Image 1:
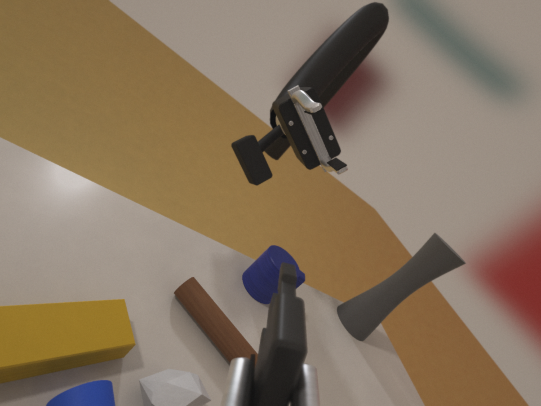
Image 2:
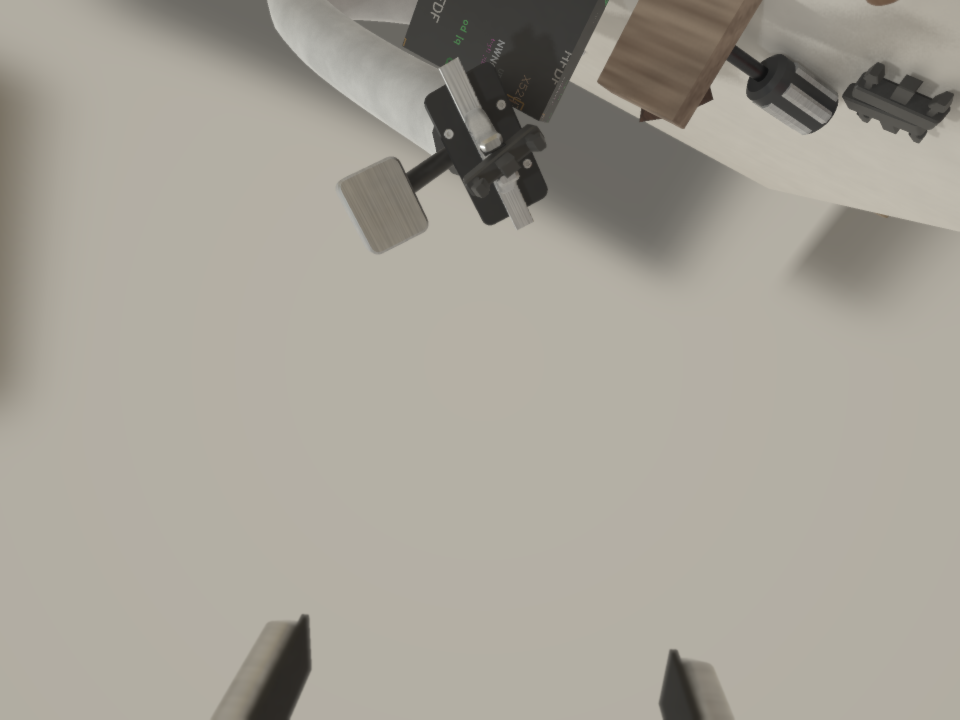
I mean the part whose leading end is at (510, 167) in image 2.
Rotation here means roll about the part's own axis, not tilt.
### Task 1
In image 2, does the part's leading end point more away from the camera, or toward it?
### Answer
Toward
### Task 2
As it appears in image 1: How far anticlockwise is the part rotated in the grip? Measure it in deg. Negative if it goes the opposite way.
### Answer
-10.6
